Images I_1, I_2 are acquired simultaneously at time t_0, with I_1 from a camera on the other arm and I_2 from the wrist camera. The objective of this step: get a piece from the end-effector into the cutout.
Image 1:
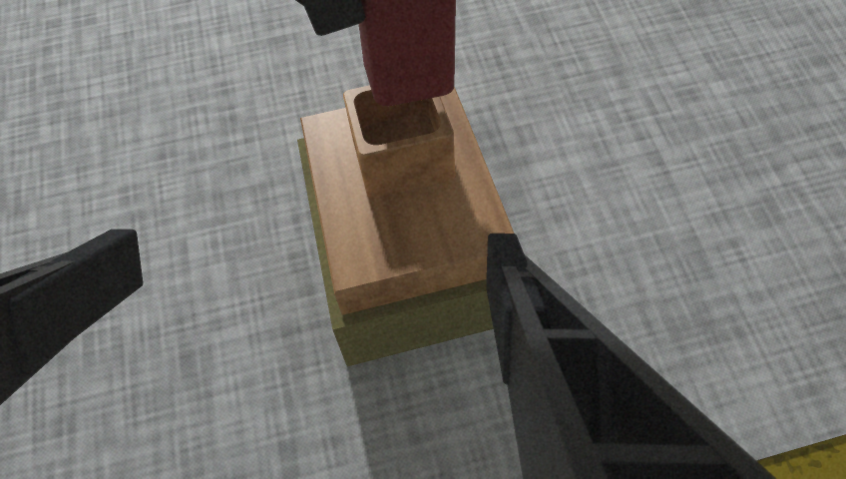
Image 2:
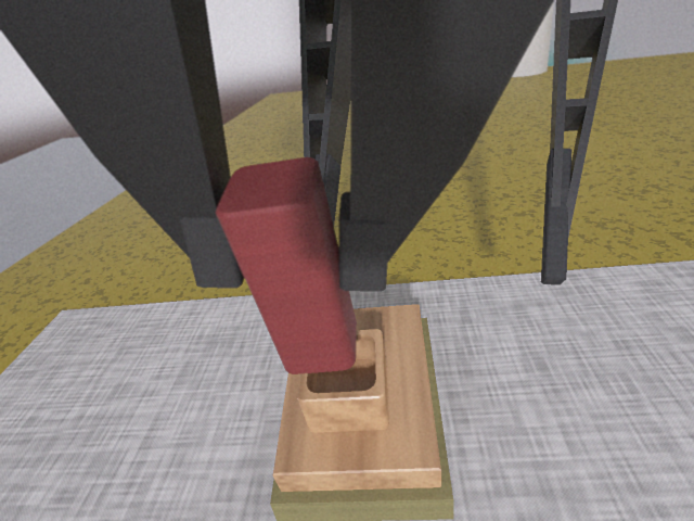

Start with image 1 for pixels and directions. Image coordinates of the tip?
(408, 75)

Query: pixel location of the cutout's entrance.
(396, 111)

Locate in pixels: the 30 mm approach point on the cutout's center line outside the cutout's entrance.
(381, 4)

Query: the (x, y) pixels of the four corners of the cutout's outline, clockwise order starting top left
(351, 94), (424, 77), (444, 130), (365, 148)

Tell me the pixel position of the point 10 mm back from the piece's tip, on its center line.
(406, 40)

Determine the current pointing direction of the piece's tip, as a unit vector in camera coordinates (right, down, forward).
[0.03, 0.57, 0.82]

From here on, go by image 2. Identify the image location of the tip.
(321, 344)

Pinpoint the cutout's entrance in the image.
(341, 362)

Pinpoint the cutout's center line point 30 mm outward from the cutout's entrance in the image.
(324, 285)

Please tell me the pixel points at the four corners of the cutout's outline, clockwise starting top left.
(311, 337), (374, 333), (376, 390), (305, 393)

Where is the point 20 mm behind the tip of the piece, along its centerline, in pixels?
(304, 290)

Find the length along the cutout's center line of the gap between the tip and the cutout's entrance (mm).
9.4

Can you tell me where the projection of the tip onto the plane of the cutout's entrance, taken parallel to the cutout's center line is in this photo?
(327, 365)

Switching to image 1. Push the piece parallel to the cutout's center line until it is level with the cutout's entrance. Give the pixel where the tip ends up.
(411, 105)

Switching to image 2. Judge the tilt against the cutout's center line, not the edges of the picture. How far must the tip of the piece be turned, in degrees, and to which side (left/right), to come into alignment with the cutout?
2 degrees, left

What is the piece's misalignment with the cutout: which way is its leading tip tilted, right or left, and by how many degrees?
Right, 2 degrees

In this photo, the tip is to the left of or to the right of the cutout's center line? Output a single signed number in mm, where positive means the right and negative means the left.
-4.0

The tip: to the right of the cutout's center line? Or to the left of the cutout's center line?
left
